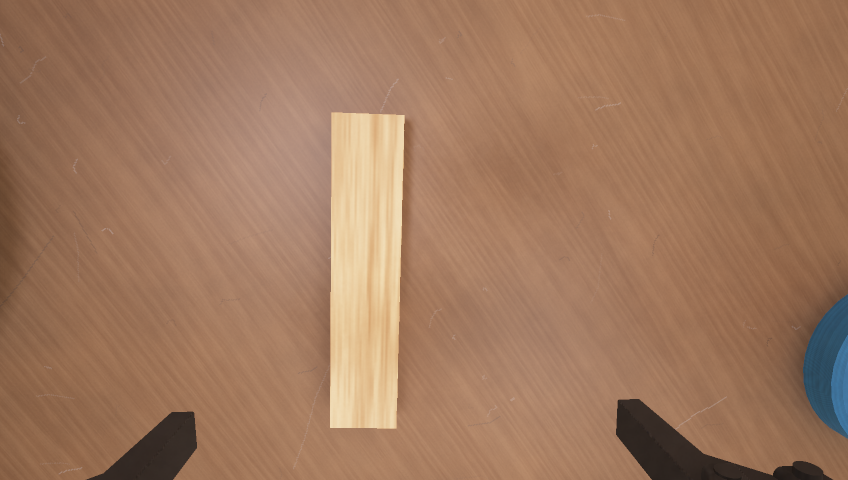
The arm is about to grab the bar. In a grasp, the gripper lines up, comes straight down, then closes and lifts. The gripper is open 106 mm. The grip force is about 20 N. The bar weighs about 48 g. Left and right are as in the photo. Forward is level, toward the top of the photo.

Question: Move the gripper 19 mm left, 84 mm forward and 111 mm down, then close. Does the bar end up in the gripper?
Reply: Yes
